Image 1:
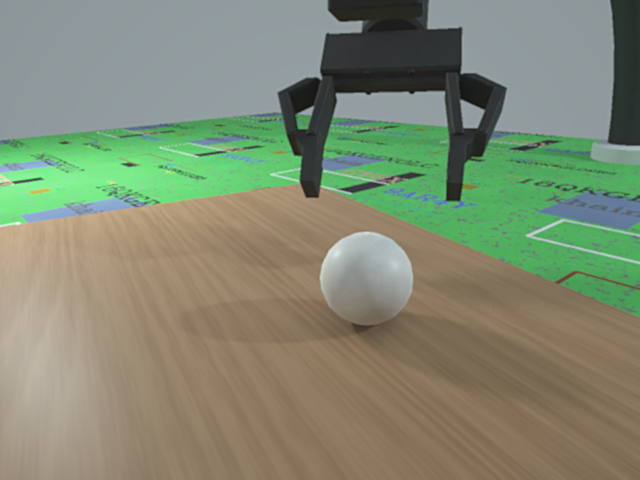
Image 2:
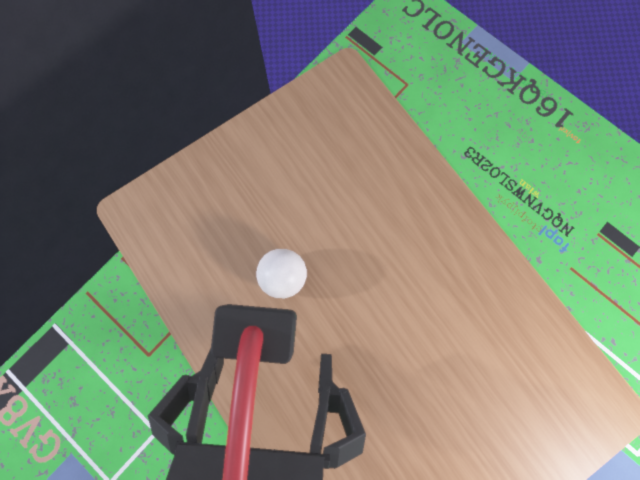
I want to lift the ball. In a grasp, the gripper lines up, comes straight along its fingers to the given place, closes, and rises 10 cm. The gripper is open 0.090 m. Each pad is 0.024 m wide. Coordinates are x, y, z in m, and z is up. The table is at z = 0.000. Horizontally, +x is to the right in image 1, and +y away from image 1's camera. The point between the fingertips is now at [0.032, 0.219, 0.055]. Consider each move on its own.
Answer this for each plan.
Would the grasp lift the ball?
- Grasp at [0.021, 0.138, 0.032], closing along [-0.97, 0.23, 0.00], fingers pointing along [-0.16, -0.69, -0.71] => Yes
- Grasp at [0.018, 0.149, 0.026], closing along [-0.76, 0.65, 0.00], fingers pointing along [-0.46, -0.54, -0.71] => Yes
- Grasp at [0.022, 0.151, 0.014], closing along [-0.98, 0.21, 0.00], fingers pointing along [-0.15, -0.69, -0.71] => Yes
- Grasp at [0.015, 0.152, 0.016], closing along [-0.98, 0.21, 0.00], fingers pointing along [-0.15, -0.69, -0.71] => Yes
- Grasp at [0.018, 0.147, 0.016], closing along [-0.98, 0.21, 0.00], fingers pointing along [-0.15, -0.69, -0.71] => Yes
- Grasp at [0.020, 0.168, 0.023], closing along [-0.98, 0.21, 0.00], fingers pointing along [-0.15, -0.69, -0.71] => No
